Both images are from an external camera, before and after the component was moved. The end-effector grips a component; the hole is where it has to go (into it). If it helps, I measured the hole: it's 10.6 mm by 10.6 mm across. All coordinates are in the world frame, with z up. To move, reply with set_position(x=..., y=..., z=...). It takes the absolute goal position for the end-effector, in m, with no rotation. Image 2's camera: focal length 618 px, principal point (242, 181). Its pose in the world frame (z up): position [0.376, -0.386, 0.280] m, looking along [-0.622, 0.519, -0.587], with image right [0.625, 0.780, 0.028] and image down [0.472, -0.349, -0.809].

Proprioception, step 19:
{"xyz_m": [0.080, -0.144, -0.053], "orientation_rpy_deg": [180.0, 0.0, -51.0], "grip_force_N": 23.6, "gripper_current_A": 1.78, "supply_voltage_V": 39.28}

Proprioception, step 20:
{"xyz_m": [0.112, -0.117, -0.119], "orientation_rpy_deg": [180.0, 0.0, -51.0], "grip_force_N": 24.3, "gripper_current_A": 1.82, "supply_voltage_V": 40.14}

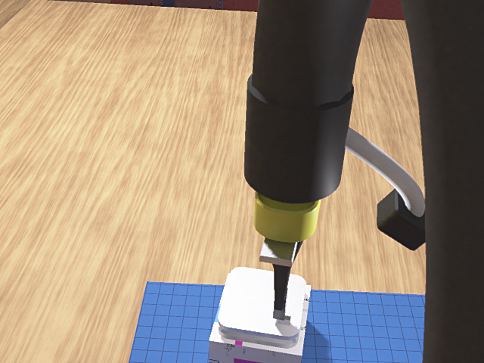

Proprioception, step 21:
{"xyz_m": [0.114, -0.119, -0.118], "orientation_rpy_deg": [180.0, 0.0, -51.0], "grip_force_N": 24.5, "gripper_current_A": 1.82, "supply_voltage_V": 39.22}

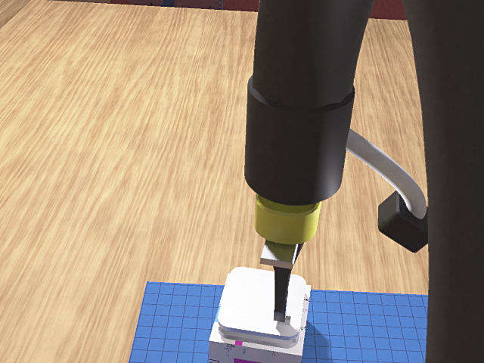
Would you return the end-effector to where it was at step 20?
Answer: set_position(x=0.112, y=-0.117, z=-0.119)
